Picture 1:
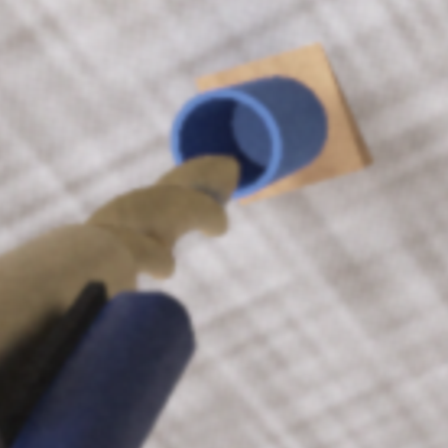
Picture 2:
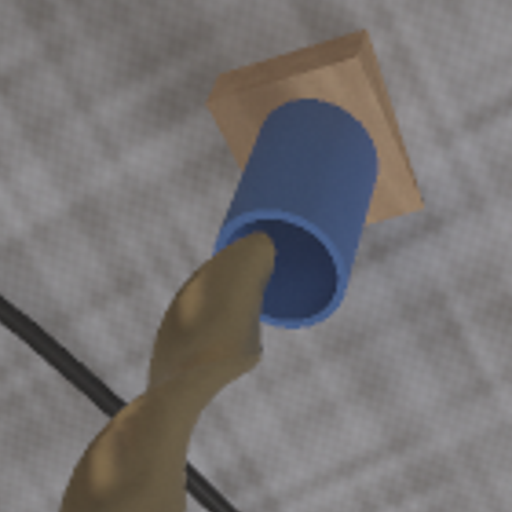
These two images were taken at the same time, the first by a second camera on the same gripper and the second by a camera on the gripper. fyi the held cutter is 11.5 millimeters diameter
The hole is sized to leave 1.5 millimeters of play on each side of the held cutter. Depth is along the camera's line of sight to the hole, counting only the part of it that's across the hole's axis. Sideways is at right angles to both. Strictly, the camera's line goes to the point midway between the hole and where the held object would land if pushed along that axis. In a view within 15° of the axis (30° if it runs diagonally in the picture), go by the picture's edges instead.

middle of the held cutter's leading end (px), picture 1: (214, 191)
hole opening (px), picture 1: (225, 144)
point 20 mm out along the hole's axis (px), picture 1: (180, 161)
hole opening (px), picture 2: (280, 271)
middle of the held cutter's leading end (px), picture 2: (249, 269)
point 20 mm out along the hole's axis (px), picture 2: (250, 360)
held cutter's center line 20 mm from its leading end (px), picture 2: (199, 364)
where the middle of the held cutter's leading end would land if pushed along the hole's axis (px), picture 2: (264, 229)
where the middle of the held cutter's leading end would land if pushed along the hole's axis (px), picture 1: (234, 182)
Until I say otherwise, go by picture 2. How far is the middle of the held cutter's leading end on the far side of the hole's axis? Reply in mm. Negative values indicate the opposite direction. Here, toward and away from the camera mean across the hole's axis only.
-4.7
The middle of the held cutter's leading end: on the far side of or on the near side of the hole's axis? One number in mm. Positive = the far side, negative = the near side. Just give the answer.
-4.7
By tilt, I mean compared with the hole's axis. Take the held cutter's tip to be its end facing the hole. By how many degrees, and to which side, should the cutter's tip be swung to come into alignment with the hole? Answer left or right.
5 degrees, left
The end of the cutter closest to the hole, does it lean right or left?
It leans right.
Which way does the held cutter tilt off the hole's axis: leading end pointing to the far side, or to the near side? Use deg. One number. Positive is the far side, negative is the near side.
-2
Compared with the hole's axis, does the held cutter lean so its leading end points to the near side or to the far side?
near side
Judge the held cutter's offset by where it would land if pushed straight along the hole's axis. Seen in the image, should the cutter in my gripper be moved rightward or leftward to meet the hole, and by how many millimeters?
Rightward, 3.5 mm
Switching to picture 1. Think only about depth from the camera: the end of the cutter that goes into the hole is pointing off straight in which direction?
Away from the camera
